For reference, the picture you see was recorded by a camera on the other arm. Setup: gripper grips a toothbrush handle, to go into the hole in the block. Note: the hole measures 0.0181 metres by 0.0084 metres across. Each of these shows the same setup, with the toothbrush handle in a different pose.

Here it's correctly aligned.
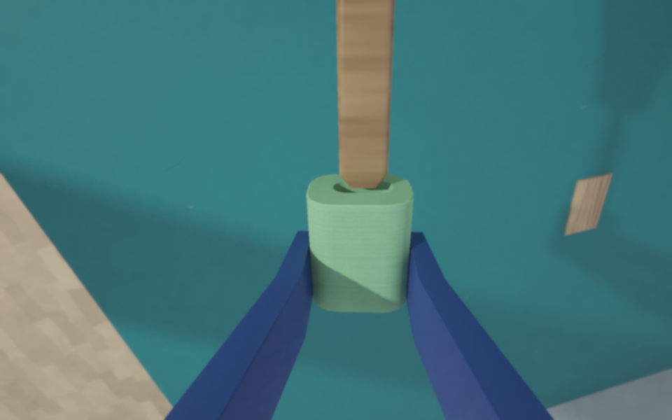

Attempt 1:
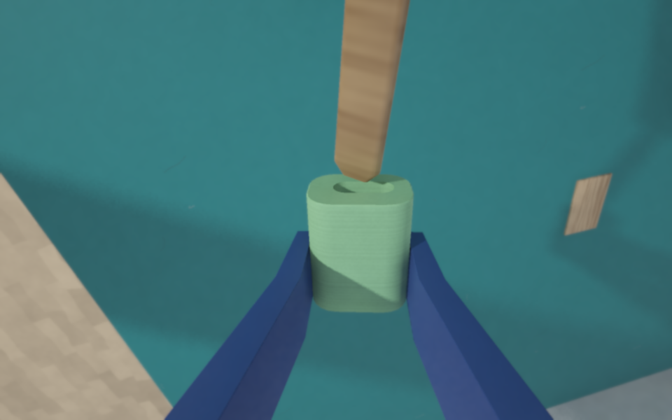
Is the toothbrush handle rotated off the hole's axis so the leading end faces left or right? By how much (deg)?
5.5° left
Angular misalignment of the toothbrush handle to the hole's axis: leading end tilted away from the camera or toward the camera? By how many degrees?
16.6° away

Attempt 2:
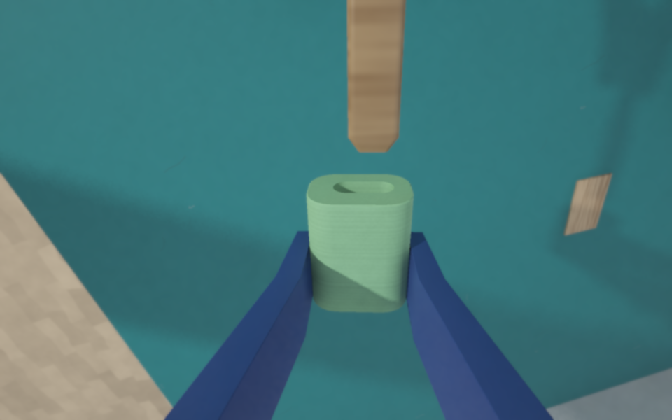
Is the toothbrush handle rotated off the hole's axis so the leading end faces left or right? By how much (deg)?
0.0°
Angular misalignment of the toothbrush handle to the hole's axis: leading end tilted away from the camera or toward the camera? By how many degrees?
0.0°

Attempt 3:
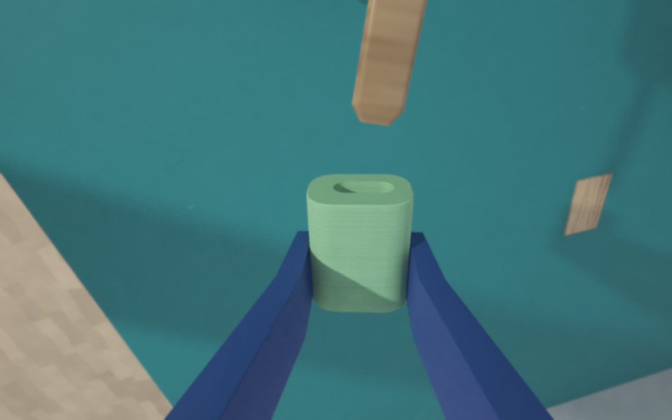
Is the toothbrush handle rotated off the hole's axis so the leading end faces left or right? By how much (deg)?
9.4° left
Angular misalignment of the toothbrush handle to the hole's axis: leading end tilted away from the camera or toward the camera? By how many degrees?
3.6° toward

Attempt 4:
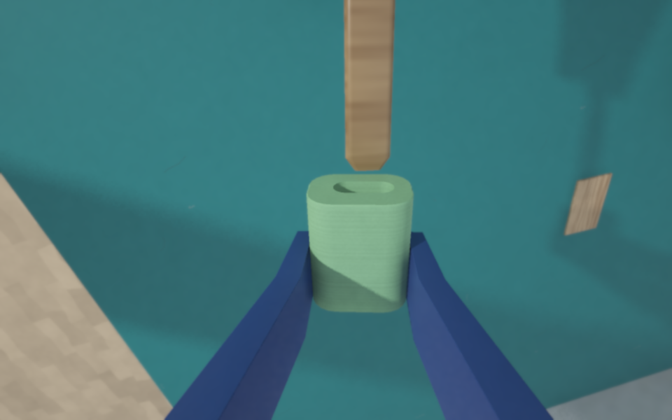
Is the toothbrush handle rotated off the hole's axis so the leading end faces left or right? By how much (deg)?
0.1° right
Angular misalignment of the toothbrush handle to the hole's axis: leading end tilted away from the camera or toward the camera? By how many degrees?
5.1° toward

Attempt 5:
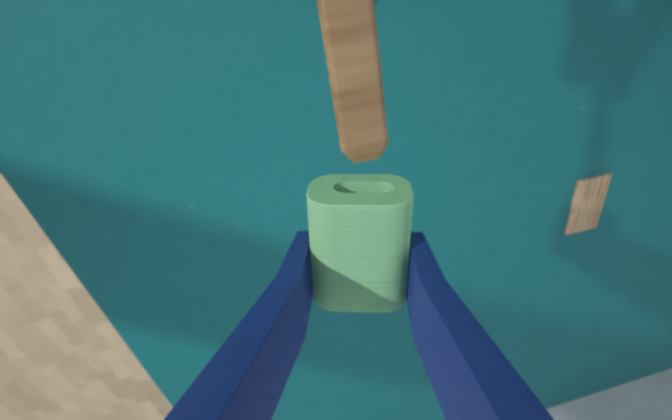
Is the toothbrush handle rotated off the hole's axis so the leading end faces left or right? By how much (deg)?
7.8° right
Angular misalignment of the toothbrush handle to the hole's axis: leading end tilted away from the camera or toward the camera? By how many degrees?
1.2° away

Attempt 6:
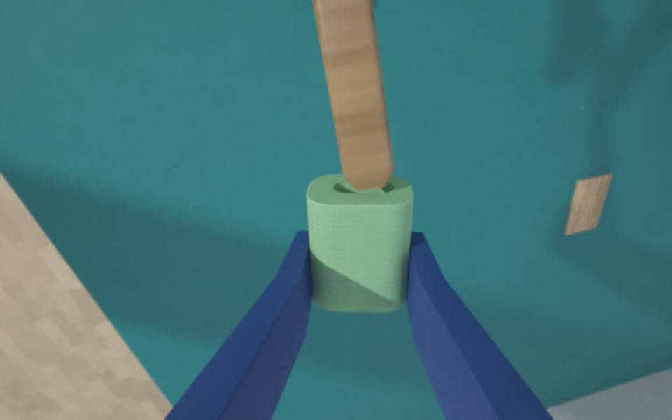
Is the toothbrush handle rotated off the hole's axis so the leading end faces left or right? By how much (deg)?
9.4° right
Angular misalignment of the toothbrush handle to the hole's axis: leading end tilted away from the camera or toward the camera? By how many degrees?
6.1° toward

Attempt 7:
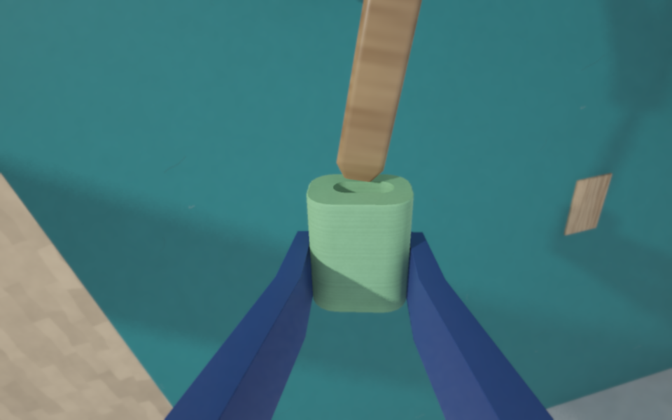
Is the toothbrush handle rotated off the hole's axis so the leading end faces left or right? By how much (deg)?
10.2° left
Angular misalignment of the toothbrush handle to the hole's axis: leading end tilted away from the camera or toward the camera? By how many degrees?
1.0° toward
